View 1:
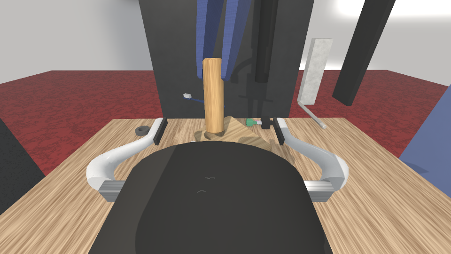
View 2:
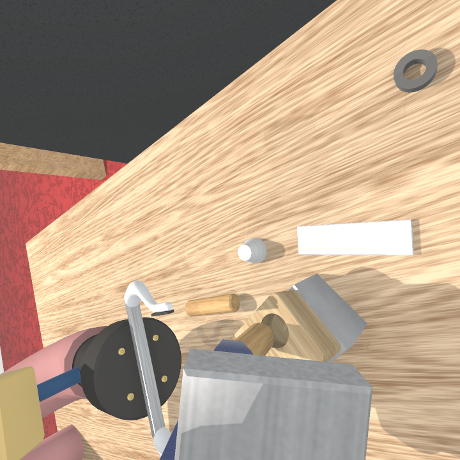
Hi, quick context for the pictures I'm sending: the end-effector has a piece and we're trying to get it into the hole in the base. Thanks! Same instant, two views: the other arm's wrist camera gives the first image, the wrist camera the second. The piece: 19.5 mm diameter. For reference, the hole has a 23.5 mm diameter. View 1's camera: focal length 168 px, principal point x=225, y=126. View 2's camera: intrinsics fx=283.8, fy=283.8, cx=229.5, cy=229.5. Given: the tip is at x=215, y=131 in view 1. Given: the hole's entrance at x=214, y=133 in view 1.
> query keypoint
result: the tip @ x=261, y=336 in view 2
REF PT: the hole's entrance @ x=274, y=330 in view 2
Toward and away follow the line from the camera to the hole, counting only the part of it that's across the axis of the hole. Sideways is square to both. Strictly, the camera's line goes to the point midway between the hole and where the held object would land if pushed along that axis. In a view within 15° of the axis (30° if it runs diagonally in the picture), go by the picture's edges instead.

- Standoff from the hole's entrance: 7.0 mm
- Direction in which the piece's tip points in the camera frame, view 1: [0.01, 0.96, 0.30]
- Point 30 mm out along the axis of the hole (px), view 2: x=246, y=340
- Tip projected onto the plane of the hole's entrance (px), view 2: x=267, y=334
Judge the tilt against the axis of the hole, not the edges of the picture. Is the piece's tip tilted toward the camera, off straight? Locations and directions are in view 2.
No.
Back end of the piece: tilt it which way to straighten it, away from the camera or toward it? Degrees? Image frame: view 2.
Away from the camera, 17.3°
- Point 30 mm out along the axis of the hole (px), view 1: x=209, y=109
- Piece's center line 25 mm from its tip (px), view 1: x=214, y=107
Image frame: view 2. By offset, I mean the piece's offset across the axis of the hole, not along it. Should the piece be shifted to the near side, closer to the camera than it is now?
Yes
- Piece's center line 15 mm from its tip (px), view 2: x=254, y=343
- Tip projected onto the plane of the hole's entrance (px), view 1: x=216, y=136
